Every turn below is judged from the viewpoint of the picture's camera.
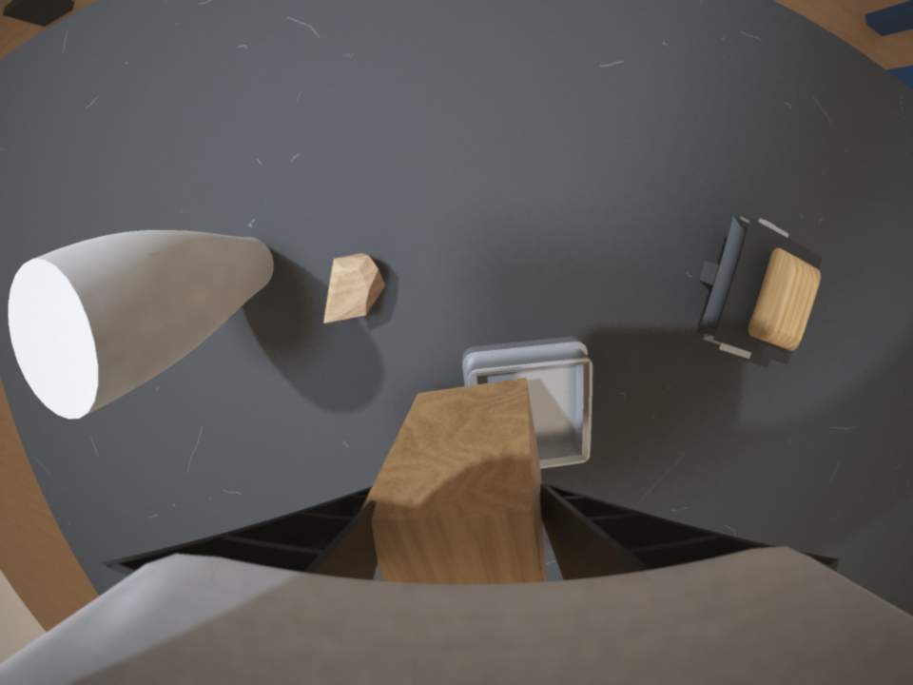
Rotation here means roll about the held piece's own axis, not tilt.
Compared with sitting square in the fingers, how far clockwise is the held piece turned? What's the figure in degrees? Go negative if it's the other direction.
-13
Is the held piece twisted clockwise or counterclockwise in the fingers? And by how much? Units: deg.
counterclockwise, 13°
